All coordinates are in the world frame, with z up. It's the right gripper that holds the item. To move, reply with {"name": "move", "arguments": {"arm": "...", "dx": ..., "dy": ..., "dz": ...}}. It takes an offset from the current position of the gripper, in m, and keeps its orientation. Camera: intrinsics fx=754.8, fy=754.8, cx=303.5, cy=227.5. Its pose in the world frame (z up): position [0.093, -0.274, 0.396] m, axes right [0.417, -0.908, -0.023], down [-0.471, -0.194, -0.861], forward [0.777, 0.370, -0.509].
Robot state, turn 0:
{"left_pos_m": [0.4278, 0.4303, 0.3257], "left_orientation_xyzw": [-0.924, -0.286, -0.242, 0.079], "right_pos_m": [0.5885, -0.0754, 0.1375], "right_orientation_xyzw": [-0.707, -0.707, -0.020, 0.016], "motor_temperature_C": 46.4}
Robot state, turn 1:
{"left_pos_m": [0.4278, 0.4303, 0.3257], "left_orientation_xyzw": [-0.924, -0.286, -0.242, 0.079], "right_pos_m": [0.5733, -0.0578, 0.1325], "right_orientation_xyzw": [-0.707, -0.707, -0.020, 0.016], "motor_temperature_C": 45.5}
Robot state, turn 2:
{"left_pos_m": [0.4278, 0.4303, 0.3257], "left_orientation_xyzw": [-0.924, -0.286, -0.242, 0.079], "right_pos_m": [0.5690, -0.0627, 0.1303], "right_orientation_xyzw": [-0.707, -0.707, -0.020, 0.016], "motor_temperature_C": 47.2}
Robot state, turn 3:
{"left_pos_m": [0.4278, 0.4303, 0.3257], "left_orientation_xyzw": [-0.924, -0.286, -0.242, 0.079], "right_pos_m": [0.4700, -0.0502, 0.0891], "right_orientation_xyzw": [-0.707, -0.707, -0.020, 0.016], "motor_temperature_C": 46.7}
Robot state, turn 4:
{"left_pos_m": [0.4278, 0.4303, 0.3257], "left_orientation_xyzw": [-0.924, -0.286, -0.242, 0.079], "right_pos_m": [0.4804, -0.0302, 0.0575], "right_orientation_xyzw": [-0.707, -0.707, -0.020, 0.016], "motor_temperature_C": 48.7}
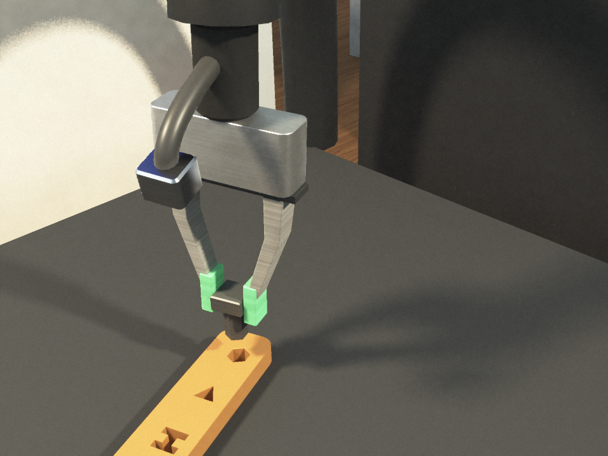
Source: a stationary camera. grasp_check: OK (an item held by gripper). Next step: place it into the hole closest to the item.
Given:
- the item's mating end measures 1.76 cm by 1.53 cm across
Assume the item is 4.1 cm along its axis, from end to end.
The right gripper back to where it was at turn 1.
{"name": "move", "arguments": {"arm": "right", "dx": 0.0929, "dy": -0.0276, "dz": 0.0750}}
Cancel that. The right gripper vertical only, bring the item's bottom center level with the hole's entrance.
{"name": "move", "arguments": {"arm": "right", "dx": 0.0000, "dy": 0.0000, "dz": -0.0195}}
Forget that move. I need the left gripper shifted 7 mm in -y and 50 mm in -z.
{"name": "move", "arguments": {"arm": "left", "dx": 0.0000, "dy": -0.0070, "dz": -0.0500}}
